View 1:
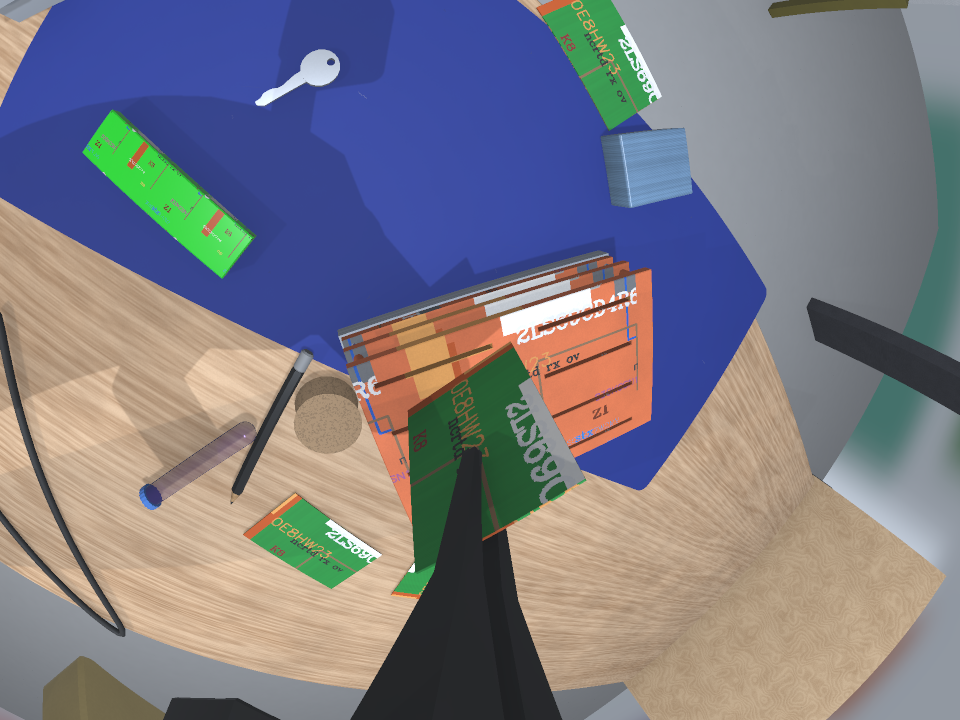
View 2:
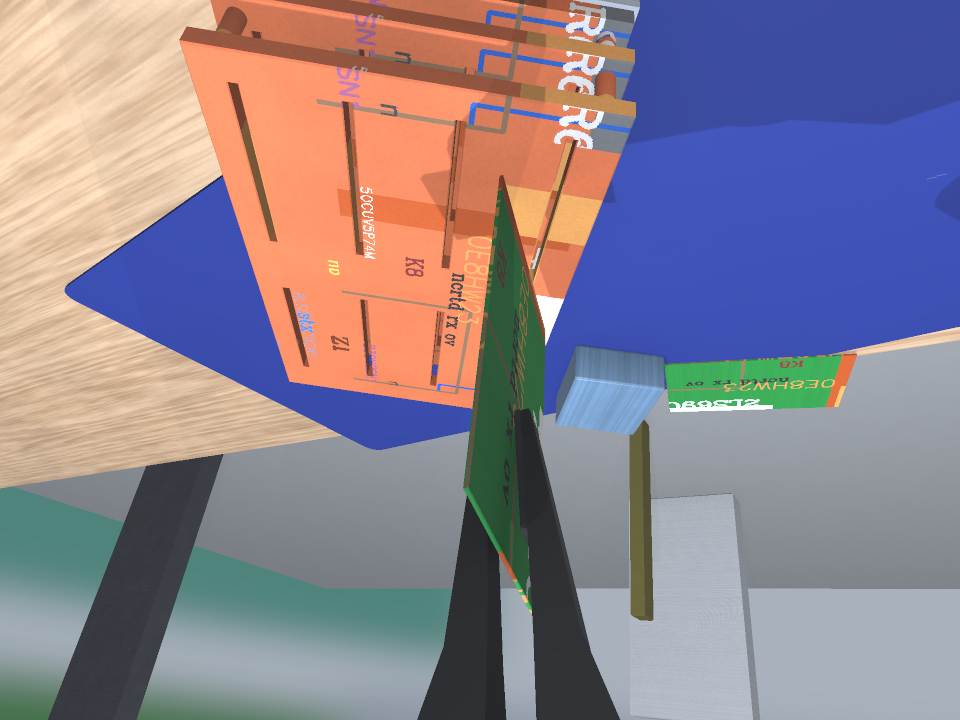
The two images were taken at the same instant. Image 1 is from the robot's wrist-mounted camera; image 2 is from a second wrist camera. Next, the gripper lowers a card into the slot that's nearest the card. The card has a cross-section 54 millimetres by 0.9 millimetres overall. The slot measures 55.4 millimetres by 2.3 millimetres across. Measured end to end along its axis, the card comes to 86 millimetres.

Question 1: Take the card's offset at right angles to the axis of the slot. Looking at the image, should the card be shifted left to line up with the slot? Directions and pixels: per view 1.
Yes

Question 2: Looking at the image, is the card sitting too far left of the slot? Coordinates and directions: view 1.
No

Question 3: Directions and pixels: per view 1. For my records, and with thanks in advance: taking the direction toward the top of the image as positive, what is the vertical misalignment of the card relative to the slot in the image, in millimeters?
-2.8 mm

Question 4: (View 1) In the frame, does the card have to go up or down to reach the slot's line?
It has to go up in the frame.

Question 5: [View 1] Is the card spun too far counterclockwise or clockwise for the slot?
Counterclockwise

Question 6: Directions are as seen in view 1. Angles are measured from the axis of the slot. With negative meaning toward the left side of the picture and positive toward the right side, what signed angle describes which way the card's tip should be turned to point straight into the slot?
-12°

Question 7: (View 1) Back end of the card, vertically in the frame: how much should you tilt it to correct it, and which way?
2°, up

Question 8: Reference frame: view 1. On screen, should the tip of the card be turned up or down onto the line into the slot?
down

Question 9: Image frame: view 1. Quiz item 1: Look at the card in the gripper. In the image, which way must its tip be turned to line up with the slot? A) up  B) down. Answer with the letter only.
B
